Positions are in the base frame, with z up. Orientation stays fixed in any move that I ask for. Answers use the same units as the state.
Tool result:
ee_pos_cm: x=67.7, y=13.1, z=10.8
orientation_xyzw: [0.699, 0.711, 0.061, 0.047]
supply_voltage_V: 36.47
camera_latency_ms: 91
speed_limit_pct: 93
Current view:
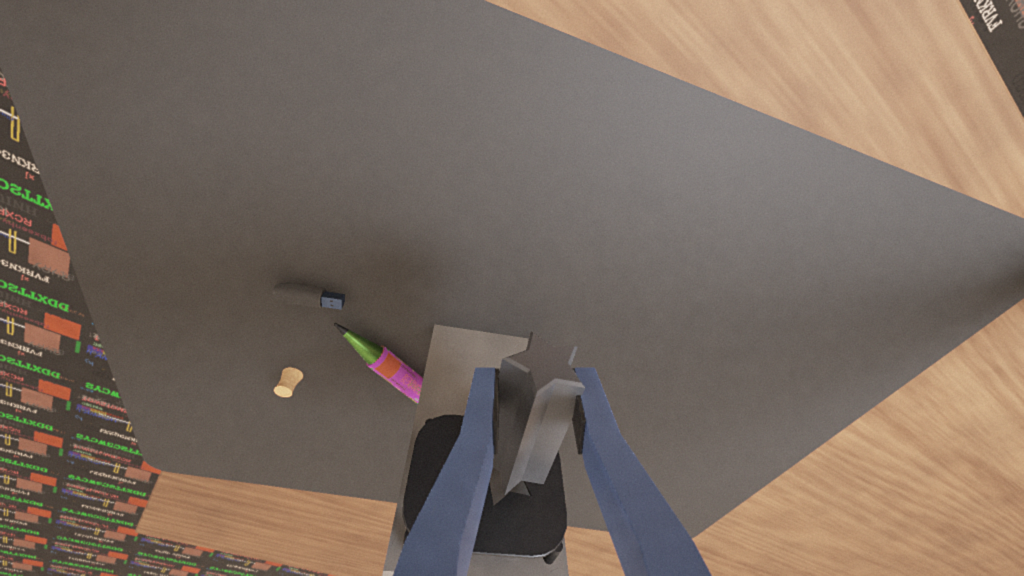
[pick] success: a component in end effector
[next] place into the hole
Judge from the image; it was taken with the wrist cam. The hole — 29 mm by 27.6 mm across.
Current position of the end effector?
x=67.7, y=13.1, z=10.8
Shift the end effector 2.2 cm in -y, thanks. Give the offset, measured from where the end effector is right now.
x=0.0, y=-2.2, z=0.0
